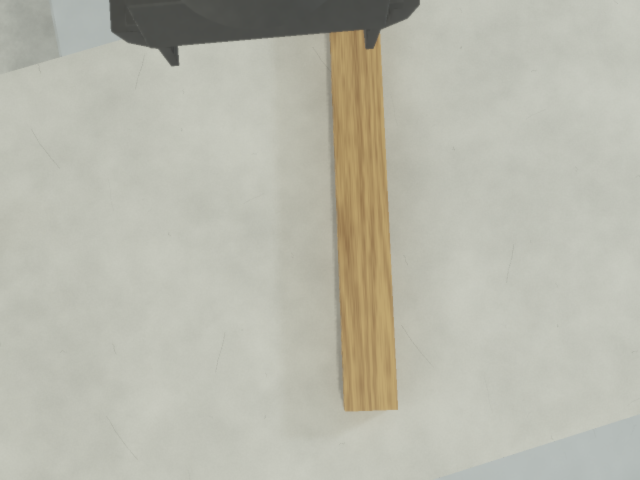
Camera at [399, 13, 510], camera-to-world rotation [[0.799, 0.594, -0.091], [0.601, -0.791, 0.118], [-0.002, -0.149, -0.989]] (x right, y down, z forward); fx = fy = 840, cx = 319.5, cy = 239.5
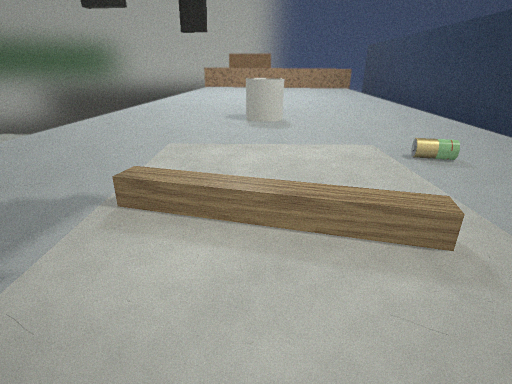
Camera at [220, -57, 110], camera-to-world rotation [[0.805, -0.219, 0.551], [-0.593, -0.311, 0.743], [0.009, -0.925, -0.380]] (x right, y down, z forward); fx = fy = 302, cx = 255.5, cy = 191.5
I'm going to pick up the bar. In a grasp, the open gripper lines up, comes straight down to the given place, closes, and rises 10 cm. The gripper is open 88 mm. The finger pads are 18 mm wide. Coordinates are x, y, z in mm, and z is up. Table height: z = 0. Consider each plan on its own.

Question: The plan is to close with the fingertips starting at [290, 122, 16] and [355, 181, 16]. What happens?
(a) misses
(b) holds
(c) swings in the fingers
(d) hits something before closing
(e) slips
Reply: b

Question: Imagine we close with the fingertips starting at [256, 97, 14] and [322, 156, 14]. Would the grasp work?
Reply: No

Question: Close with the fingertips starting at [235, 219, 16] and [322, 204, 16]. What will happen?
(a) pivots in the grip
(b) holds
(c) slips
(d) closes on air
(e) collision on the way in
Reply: c

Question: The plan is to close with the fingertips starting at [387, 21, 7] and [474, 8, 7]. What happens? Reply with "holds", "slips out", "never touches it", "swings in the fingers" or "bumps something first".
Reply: slips out

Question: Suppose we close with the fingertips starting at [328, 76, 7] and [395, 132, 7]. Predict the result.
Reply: It's held firmly, and lifts cleanly.

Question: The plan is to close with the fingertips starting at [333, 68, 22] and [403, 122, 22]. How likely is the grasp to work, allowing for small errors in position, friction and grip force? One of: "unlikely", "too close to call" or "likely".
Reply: likely

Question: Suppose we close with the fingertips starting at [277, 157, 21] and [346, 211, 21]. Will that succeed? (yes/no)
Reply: yes

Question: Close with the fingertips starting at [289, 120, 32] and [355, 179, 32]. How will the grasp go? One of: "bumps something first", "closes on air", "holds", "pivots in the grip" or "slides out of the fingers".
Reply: closes on air

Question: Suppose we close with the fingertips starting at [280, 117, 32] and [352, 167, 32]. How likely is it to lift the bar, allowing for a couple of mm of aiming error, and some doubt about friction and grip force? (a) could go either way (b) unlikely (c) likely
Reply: b

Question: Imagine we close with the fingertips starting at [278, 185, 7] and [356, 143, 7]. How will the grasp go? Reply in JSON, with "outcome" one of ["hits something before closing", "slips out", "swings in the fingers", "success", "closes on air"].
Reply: {"outcome": "hits something before closing"}
